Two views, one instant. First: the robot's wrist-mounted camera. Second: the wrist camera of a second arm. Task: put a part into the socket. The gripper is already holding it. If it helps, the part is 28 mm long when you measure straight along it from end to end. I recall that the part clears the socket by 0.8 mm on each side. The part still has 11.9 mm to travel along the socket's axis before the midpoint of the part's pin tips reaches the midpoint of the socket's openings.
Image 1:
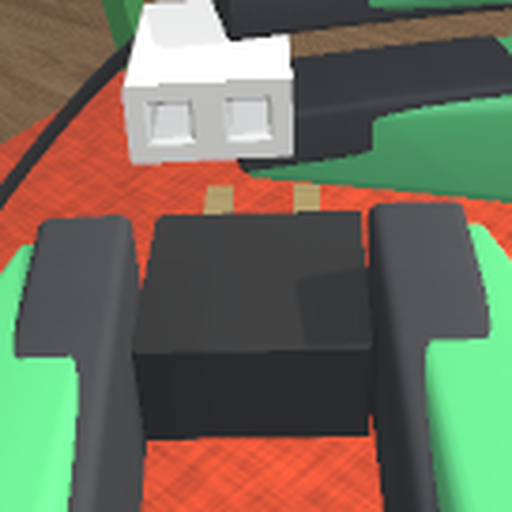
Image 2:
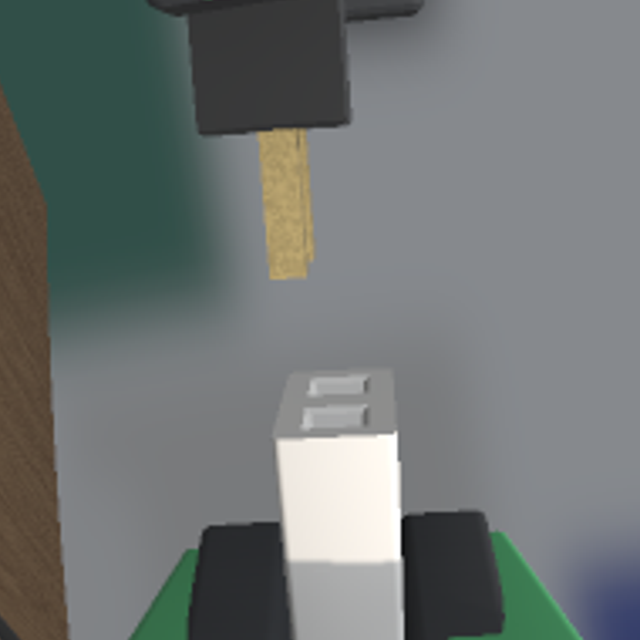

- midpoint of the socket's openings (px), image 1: [209, 121]
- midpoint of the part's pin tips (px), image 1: [263, 196]
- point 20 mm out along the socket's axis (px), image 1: [201, 225]
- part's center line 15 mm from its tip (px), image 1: [259, 290]
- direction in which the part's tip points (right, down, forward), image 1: [0.02, -0.63, 0.77]
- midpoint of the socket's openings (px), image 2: [337, 400]
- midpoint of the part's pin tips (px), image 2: [294, 267]
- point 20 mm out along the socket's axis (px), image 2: [320, 149]
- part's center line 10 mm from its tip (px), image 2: [283, 128]
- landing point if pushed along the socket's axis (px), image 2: [306, 423]
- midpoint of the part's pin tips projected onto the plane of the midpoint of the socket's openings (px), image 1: [262, 137]
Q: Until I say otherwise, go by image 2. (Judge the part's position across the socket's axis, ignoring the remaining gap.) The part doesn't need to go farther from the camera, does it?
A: Yes, it does.
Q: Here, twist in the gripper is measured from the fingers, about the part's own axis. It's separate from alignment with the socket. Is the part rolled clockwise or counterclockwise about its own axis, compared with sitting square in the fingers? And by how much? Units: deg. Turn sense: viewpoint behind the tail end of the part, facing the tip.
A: 0.0 degrees
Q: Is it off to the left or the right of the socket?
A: left
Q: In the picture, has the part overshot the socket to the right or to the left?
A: It has overshot to the left.
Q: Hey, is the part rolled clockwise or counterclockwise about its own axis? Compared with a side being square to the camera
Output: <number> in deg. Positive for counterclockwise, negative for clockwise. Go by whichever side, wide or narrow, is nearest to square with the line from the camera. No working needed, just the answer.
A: -5.0
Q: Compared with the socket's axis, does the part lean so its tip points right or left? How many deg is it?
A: 0.1 degrees left
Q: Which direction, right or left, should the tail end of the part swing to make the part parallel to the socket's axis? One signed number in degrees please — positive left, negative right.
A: 0.1
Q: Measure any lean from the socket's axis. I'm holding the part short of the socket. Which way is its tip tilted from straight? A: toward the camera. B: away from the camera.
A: A
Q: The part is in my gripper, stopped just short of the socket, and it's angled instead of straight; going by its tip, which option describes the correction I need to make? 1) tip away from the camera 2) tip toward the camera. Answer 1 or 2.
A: 1
